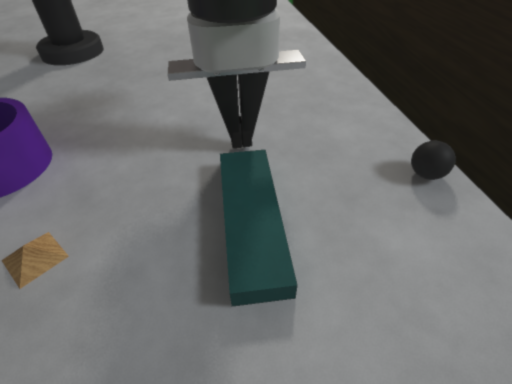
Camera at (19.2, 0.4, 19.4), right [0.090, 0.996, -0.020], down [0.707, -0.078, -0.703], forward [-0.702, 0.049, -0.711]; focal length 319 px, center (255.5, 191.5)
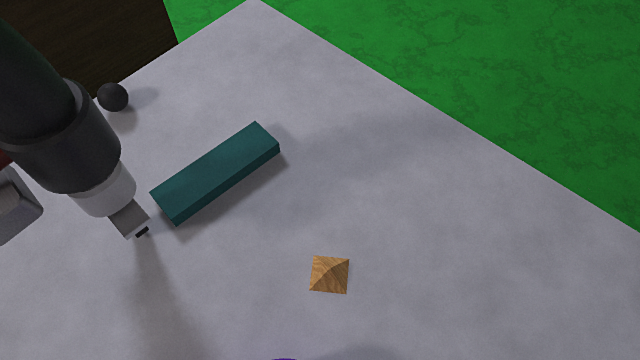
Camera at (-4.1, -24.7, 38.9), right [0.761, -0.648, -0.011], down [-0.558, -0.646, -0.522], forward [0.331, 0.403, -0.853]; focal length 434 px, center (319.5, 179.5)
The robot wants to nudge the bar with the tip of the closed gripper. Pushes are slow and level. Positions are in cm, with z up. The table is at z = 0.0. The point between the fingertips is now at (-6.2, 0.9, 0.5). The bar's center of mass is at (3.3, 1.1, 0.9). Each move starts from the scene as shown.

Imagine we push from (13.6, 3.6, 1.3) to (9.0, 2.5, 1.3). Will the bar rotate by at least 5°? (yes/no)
no

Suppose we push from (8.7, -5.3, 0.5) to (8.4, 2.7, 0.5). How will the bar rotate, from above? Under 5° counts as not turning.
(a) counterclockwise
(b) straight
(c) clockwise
a

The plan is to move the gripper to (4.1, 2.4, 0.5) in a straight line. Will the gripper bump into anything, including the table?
Yes
